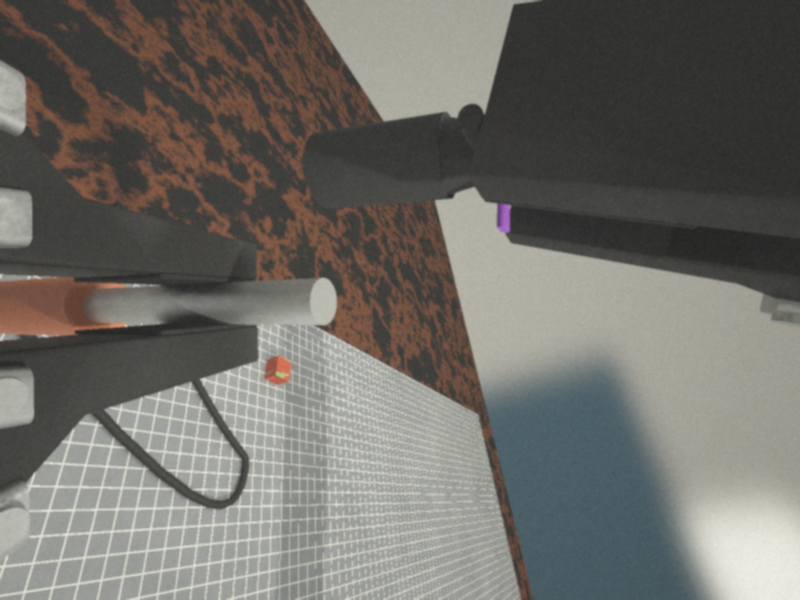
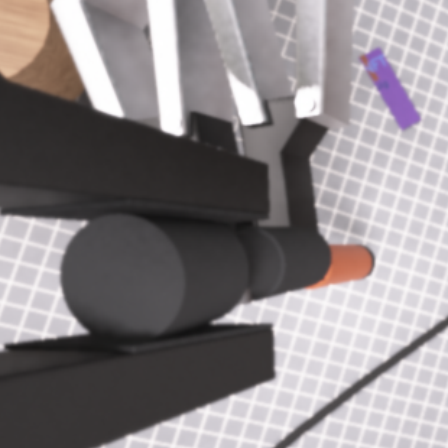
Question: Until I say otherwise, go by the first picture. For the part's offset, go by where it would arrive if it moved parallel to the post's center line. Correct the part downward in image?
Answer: Yes
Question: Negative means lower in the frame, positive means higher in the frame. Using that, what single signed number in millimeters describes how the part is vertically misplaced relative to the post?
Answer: +25 mm
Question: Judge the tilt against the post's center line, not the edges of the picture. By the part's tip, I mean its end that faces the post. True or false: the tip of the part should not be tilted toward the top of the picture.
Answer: True
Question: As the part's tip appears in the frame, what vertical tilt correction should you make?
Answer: Tip tilted down
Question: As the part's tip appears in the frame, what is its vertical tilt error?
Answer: Tip tilted up
